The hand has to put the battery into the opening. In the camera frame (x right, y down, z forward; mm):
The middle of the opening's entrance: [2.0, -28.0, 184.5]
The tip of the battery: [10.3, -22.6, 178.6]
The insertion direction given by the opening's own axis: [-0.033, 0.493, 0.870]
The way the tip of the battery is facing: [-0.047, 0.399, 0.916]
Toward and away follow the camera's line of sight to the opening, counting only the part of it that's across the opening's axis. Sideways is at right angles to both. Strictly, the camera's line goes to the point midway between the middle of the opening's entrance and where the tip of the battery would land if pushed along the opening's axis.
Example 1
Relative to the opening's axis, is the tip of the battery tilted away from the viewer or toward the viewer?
Away
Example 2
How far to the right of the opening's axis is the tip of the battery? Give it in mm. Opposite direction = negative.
9.0
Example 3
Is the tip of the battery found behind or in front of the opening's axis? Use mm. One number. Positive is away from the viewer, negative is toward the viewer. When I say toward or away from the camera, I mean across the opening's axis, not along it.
-6.8
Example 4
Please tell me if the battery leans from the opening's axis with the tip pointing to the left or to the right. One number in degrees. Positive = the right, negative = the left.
-1
